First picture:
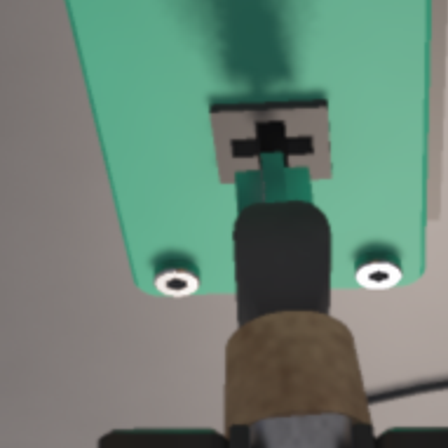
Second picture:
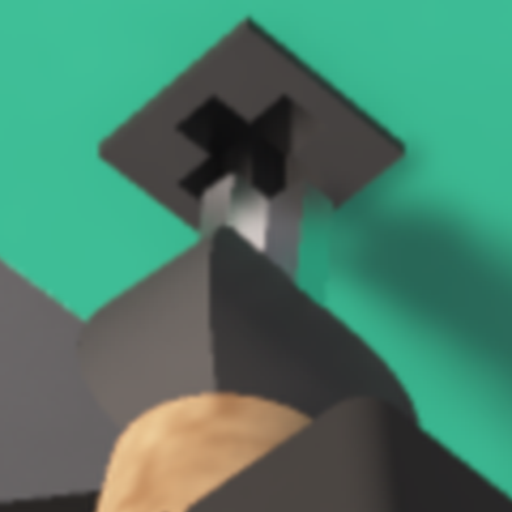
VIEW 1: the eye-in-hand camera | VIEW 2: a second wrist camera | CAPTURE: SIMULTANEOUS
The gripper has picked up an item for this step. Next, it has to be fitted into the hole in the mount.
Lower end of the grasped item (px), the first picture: [271, 174]
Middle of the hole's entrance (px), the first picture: [272, 147]
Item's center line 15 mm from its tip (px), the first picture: [285, 304]
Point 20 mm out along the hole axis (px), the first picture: [273, 316]
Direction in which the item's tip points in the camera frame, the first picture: [-0.07, -0.75, 0.66]
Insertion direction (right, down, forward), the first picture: [0.01, -0.75, 0.66]
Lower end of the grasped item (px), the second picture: [267, 221]
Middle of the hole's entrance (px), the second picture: [250, 155]
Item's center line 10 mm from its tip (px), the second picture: [253, 350]
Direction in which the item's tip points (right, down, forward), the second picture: [0.10, -0.58, 0.81]
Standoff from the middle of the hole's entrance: 4.5 mm
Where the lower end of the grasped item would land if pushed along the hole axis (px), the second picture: [268, 170]
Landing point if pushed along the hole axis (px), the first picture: [271, 138]
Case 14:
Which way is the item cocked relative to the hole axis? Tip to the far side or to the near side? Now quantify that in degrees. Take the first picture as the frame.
0.5° to the near side
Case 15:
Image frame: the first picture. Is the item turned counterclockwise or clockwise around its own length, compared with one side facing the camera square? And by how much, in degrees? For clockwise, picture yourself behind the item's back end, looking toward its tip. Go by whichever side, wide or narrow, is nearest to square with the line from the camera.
2.8° clockwise
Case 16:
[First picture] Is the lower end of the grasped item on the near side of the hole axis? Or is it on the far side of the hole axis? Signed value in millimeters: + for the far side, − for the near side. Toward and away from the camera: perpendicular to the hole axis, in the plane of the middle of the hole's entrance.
-1.4
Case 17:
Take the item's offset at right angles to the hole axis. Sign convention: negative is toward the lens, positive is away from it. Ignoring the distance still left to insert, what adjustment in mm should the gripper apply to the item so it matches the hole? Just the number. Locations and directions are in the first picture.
1.4
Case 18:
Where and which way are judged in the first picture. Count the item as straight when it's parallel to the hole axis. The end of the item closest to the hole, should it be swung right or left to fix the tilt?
It should be swung right.
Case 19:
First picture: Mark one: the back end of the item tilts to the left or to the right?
right
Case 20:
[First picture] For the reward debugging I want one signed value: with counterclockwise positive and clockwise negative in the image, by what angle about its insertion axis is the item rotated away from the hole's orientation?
-3.0°
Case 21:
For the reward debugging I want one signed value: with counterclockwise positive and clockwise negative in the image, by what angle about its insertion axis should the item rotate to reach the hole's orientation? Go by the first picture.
3.0°
